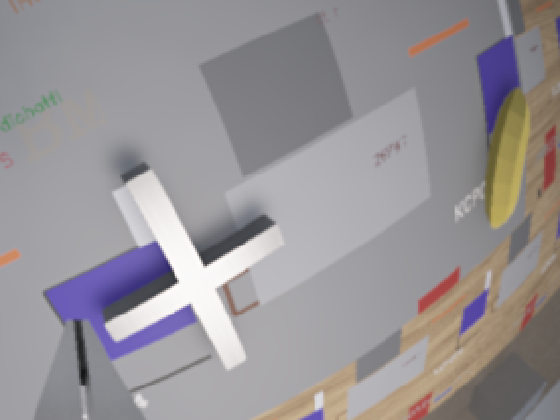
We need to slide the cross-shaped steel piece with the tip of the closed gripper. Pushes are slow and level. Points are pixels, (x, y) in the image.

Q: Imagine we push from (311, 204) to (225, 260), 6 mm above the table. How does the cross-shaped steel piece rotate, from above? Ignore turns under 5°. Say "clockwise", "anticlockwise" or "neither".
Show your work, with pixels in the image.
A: In the image, it goes mostly left.
The center of mass is at (193, 278).
The push's line passes through the center of mass.
Pushing left, through the center of mass, slides it with almost no turn.
Answer: neither
